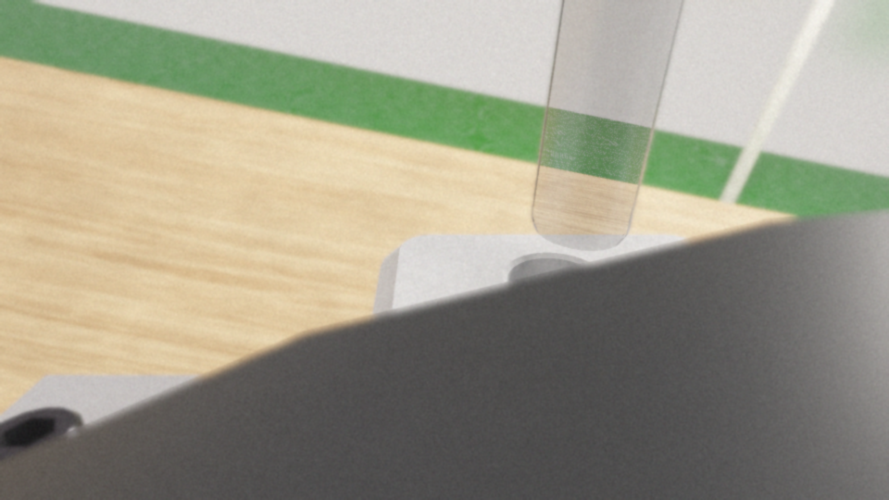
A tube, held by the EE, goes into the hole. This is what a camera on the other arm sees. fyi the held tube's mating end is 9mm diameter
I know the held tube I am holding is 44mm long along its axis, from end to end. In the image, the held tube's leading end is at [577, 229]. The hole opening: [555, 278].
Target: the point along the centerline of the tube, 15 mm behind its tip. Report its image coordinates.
[609, 61]
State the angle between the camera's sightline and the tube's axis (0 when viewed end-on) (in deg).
65°
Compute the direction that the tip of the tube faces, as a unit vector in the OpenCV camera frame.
[-0.06, 0.88, 0.48]
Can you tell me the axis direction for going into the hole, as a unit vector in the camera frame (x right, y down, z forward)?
[0.00, 0.87, 0.49]
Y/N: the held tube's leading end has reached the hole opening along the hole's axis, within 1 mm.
no
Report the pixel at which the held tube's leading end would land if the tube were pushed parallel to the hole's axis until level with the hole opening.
[569, 289]
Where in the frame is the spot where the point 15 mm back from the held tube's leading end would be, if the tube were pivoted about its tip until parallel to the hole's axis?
[599, 61]
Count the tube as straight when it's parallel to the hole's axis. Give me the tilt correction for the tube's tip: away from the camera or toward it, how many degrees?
Away from the camera, 2°
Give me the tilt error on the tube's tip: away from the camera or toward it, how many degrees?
Toward the camera, 2°
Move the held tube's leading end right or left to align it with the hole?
left
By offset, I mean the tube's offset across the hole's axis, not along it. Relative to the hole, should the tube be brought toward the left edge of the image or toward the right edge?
It should be brought toward the left edge.
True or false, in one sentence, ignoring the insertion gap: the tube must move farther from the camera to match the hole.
True, it must move farther from the camera.
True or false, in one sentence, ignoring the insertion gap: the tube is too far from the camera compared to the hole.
False, it is not too far from the camera.
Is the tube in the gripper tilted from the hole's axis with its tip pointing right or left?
left
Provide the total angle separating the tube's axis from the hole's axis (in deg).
3°
